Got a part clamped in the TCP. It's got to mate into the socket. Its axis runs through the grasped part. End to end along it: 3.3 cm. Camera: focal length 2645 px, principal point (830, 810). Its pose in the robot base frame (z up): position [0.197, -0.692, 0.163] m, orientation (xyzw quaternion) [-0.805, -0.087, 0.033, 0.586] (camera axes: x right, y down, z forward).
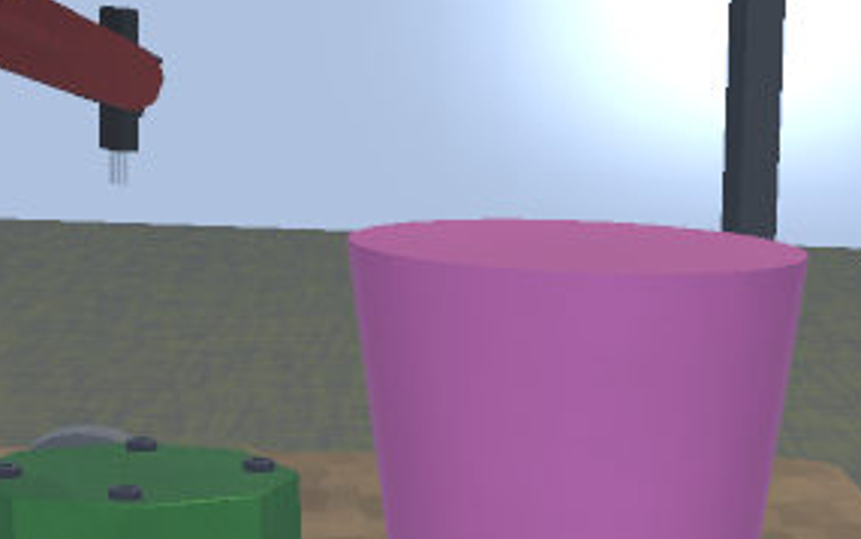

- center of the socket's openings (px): (111, 463)
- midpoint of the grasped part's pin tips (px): (119, 184)
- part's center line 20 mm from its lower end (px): (119, 76)
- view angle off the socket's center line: 79°
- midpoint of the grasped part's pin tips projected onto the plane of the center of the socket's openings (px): (129, 467)
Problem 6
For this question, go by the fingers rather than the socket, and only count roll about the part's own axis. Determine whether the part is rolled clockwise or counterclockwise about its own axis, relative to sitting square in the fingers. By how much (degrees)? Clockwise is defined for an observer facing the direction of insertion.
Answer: Hard to tell from this view: somewhere between 8° clockwise and 35° counterclockwise. I'd look again from closer, or from another side.
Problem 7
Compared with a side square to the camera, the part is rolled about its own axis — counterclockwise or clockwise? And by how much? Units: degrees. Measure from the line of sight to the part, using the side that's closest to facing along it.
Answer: Unclear from this view: somewhere between 2° counterclockwise and 45° counterclockwise. A closer look or another angle would help.
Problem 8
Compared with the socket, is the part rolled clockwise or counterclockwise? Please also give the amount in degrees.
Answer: Hard to tell from this view: probably between 49° clockwise and 6° clockwise. I'd look again from closer, or from another side.
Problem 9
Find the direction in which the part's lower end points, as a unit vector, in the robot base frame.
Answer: [-0.02, -0.03, -1.00]
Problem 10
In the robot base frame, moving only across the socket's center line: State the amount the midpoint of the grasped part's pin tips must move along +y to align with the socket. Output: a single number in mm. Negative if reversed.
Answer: +2.2
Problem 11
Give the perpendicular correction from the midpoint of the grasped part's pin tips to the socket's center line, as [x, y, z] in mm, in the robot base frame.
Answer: [-4.7, 2.2, 0.0]
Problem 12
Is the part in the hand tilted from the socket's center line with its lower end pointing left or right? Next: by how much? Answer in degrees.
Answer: 2° left
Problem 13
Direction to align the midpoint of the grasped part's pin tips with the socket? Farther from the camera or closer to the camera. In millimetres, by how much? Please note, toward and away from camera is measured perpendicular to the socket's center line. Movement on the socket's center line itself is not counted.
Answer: Unclear from this view: somewhere between 2.0 mm farther and 15.0 mm farther. I'd look again from closer, or from another side.
